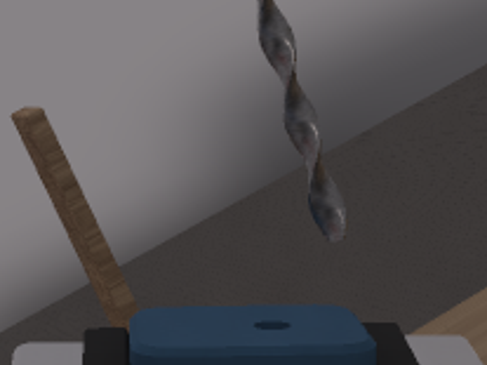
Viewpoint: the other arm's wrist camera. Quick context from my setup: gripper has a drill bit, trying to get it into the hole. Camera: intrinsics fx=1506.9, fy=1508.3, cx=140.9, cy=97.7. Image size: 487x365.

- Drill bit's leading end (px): (336, 239)
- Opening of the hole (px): (271, 325)
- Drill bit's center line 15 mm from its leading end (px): (298, 110)
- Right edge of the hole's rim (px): (290, 325)
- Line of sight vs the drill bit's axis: 84°
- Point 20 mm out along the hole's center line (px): (270, 150)
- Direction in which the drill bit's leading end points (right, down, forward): [0.29, 0.96, -0.02]
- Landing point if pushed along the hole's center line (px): (337, 328)
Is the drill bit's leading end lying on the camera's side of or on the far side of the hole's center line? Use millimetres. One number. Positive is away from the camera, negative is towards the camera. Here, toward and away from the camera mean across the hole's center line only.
-1.1
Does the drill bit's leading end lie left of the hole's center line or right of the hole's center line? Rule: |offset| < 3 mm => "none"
Right
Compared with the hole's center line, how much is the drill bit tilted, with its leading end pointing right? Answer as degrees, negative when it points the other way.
16
